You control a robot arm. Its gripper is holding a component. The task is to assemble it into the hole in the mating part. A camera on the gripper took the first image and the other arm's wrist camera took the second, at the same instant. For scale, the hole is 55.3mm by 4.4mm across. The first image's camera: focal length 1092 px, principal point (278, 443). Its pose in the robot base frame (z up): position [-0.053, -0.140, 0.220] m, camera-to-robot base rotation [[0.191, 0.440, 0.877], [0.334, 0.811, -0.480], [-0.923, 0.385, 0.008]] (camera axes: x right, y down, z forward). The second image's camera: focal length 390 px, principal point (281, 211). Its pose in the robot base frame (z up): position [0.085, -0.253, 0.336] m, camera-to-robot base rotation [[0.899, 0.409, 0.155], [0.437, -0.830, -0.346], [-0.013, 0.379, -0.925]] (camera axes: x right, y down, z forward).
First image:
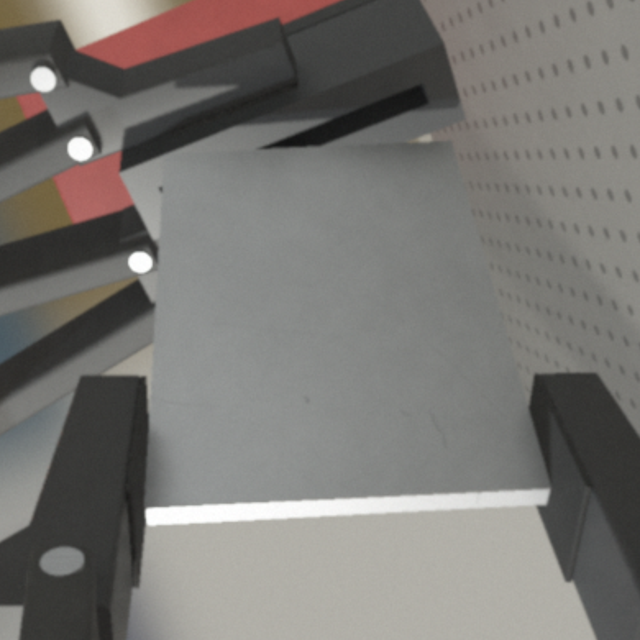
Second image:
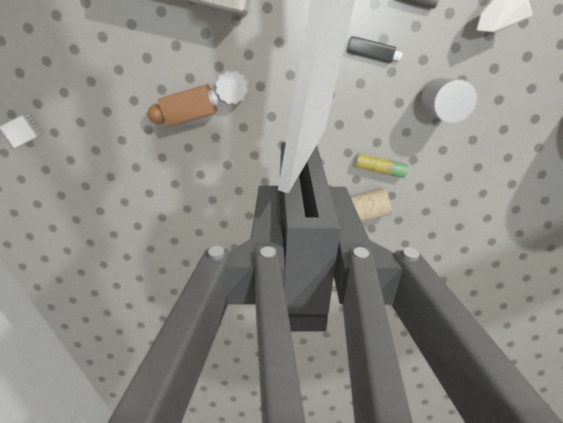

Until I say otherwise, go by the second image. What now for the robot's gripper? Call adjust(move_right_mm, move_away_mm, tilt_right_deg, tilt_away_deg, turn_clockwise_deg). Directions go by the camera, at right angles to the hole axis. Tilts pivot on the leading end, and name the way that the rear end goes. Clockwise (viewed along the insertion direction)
adjust(0.6, -2.8, -7, 3, -19)
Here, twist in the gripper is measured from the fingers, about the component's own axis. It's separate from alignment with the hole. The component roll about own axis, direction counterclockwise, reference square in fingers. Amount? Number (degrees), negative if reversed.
2.9
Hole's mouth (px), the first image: (291, 146)
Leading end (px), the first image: (308, 154)
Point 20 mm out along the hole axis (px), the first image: (300, 191)
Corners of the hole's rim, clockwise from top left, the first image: (158, 187), (423, 82), (429, 103), (167, 206)
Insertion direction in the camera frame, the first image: [-0.07, -0.62, 0.78]
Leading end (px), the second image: (304, 156)
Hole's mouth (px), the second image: (304, 177)
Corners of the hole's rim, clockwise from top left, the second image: (294, 147), (304, 148), (319, 217), (305, 217)
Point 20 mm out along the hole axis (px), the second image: (308, 125)
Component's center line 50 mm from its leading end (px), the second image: (336, 6)
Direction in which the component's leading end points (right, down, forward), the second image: [-0.15, 0.80, 0.58]
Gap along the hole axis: 7.1 mm
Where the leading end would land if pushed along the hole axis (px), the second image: (303, 173)
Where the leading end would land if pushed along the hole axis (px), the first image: (304, 139)
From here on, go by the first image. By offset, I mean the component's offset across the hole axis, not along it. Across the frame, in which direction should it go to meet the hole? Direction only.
left
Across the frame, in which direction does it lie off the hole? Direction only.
right
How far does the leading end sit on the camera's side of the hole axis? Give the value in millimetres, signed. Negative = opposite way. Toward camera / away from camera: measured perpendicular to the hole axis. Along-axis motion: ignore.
0.8
